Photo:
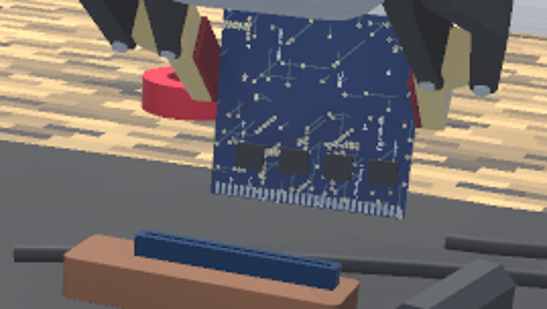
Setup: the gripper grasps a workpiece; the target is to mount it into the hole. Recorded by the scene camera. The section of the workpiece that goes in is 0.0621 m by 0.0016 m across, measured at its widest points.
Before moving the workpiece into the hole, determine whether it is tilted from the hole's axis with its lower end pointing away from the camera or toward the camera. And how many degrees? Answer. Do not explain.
0°
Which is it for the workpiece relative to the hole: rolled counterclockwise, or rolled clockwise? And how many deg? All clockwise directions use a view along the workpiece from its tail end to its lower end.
Counterclockwise, 4°
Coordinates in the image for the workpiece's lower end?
(306, 205)
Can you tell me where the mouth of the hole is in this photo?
(236, 248)
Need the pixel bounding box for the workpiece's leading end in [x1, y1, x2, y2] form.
[213, 192, 401, 219]
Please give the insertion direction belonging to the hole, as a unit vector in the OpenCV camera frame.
[-0.04, 0.91, 0.42]
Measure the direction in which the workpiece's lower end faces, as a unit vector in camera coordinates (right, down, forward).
[-0.04, 0.91, 0.42]
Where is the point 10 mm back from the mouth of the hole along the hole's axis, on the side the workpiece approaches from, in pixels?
(239, 218)
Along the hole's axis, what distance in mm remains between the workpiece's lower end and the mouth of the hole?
17 mm
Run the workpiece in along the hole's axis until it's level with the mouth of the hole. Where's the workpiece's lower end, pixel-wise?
(300, 255)
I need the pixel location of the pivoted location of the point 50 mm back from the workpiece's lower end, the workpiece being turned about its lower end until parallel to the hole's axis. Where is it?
(322, 46)
